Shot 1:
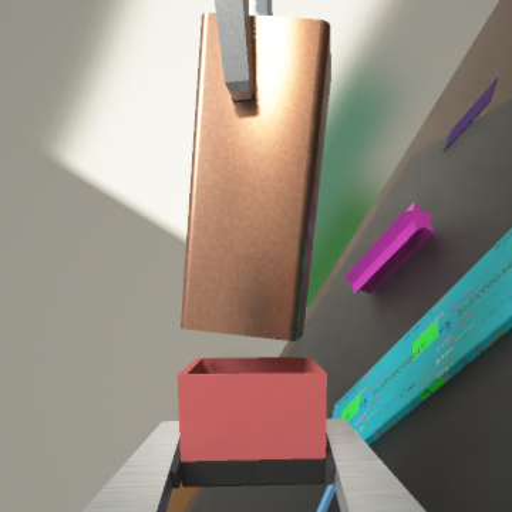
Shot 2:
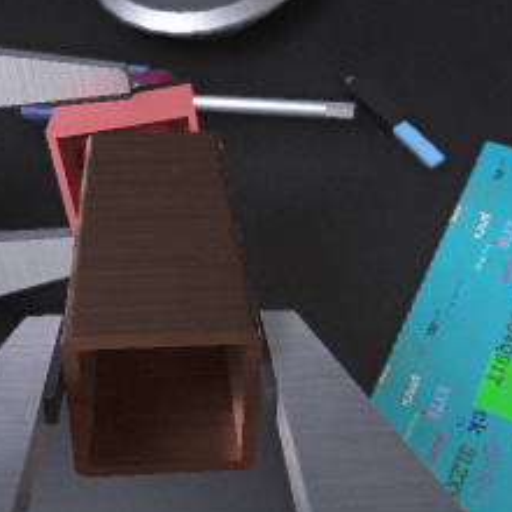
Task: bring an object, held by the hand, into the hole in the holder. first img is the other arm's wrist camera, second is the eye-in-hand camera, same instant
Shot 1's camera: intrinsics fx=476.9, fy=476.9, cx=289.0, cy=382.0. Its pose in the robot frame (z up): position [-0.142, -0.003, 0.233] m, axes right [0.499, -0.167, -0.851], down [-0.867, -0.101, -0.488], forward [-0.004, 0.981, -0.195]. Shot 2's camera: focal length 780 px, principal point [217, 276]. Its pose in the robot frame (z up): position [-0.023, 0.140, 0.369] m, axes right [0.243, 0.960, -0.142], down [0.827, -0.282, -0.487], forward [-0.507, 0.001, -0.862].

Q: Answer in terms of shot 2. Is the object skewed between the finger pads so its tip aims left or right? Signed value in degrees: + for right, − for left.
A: -1

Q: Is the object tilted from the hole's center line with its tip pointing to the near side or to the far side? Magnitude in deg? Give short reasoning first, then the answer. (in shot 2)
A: If it were straight, the object would be seen about 22° from end-on
It's seen about 28° from end-on
Its rear end leans 28 - 22 = 6° to the far side, so its tip points to the near side
Final answer: 6 degrees to the near side

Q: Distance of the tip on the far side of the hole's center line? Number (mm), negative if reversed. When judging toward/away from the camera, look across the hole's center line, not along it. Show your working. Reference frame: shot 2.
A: Shot 2: tip at [155, 192], hole at [134, 188]
Shot 1: tip at [247, 332], hole at [253, 364]
Let g be the gap along the axis, d the offset away from shot 2's camera, and s the offset to the right in shot 2
s ≈ 4.9 mm
In shot 2 it looks 0.4 mm out along the axis: 0.37 g + 0.93 d - 0.03 s = 0.4
In shot 1 it looks 9.2 mm out along the axis: 0.99 g - 0.03 d + 0.13 s = 9.2
Solving: g = 8.6 mm, d = -2.8 mm
Final answer: -2.8

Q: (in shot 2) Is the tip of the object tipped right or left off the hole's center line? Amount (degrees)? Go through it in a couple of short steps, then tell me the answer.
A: Tip at [155, 192]
50 mm back along its center line: [160, 323]
If it were straight, that would be at [155, 298]
The difference has a component of 5.8 px right
At about 5.59 px/mm, that's 5.8 / 5.59 = 1.0 mm
Its rear end leans asin(1.0 / 50) = 1° that way, so its tip points left
Final answer: 1 degree left

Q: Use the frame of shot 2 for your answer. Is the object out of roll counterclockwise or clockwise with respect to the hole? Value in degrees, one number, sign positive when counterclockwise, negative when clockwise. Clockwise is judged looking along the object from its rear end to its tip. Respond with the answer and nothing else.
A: -9

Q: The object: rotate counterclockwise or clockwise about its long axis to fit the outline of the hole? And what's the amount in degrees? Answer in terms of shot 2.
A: 9 degrees counterclockwise

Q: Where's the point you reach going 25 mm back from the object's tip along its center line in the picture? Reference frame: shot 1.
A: [255, 240]

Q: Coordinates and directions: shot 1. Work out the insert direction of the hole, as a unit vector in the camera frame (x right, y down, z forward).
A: [0.00, 0.99, 0.17]

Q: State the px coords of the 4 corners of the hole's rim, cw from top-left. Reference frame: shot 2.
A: [55, 138], [187, 116], [208, 235], [86, 255]

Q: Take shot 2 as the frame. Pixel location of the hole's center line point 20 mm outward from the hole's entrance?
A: [132, 222]

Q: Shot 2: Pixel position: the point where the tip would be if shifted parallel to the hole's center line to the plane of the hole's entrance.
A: [155, 178]

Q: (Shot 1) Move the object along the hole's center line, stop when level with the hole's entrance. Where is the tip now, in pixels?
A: [247, 362]
